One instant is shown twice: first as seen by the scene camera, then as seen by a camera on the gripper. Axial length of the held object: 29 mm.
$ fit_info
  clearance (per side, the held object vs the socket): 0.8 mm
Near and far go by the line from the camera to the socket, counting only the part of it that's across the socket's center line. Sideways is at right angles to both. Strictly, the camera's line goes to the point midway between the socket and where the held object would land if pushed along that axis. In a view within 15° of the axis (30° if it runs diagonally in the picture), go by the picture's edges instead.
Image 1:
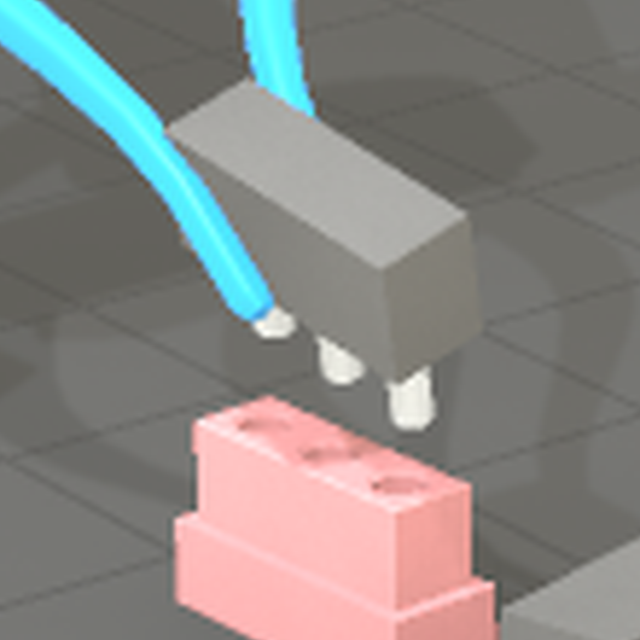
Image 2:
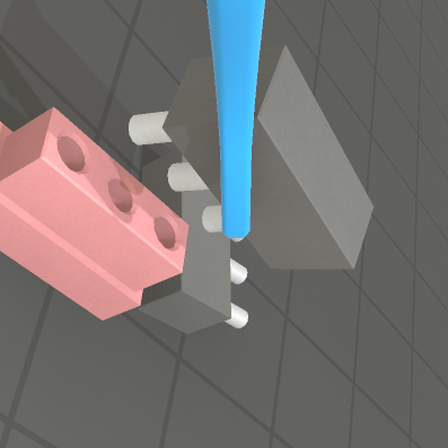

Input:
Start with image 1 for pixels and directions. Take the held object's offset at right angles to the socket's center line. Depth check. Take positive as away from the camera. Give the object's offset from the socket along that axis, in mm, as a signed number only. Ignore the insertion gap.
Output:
-1.4
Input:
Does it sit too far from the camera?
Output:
No.
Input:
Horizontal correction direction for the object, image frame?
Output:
left
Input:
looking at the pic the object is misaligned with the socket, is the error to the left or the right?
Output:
to the right
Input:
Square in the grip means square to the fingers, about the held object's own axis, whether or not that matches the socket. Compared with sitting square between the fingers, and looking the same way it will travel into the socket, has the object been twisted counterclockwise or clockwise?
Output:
counterclockwise
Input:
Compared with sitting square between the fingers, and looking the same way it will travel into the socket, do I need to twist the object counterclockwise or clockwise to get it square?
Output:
clockwise
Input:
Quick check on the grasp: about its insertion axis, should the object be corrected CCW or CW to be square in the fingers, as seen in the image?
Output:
CW
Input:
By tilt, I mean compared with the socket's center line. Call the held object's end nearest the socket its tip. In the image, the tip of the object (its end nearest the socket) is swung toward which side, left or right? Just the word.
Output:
right
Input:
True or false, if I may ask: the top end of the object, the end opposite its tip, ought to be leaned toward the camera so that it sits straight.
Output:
False
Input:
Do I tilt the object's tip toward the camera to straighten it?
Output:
Yes.
